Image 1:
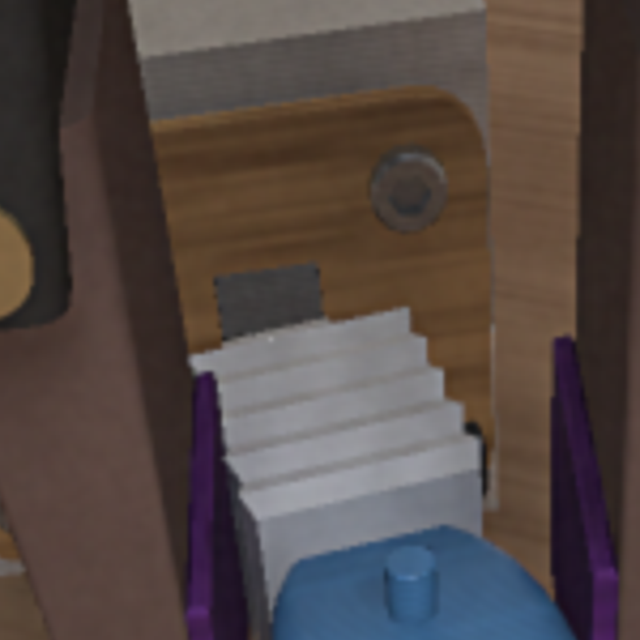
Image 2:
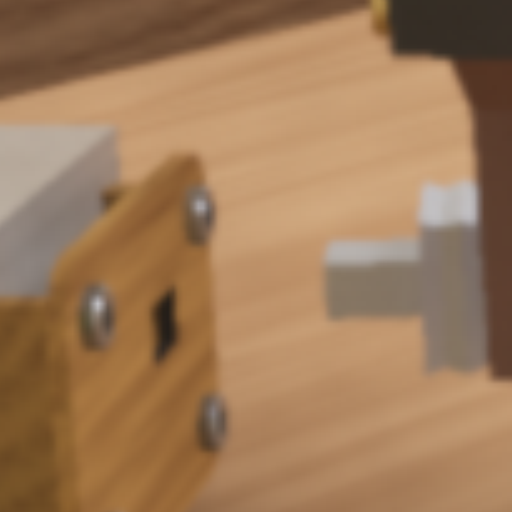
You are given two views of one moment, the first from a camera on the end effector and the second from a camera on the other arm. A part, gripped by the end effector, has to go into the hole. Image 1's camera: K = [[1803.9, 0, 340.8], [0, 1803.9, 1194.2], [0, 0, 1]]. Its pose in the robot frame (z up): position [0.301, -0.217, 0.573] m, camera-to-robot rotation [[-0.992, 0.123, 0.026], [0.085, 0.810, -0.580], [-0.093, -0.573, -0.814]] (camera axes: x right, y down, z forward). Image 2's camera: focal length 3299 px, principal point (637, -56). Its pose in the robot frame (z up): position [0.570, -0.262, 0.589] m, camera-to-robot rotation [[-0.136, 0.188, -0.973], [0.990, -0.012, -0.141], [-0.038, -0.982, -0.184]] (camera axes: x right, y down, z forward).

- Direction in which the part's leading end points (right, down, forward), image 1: [-0.25, -0.79, 0.57]
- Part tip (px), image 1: (279, 364)
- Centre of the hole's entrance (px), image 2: (164, 325)
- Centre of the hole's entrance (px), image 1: (270, 306)
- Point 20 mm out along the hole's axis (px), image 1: (289, 468)
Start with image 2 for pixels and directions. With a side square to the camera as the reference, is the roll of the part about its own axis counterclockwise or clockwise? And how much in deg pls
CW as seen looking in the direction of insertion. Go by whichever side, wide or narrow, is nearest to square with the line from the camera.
Unclear from this view: probably between 7° clockwise and 22° counterclockwise. A closer look or another angle would help.
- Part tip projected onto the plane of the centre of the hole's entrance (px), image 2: (162, 280)
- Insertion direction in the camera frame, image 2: [-0.99, 0.01, 0.14]
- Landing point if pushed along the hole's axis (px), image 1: (265, 250)
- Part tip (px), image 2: (326, 280)
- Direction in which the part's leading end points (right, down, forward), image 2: [-1.00, 0.03, -0.02]
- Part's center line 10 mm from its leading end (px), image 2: (442, 276)
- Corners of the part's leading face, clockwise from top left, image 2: (328, 241), (330, 297), (325, 320), (322, 264)
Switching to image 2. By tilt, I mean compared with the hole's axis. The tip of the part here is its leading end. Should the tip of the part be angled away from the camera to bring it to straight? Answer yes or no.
yes
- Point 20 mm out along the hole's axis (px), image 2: (388, 326)
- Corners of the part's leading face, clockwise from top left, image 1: (221, 339), (327, 315), (335, 388), (232, 412)
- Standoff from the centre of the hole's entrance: 14.7 mm
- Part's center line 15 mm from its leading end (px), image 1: (336, 494)
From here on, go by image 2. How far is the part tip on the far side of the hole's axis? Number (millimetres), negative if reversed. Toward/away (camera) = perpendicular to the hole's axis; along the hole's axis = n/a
-1.0
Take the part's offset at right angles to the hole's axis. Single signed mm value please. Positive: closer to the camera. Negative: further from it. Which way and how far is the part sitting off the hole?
1.0
